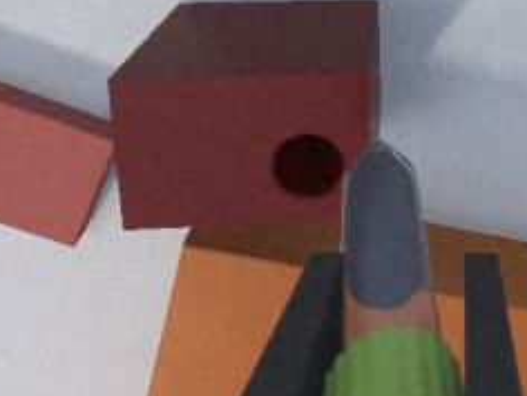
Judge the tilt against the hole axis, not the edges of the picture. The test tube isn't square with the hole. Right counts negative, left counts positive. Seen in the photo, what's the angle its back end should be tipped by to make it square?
5°
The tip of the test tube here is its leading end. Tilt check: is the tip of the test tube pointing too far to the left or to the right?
left
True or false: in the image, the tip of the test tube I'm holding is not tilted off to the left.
False
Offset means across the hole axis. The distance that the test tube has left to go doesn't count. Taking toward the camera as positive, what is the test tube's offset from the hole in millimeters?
9.9 mm
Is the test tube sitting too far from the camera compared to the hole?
No
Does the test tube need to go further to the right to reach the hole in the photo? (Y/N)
N
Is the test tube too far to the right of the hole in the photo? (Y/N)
Y
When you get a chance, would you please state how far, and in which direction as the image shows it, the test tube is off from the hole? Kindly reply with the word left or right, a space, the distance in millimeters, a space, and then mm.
right 16.9 mm
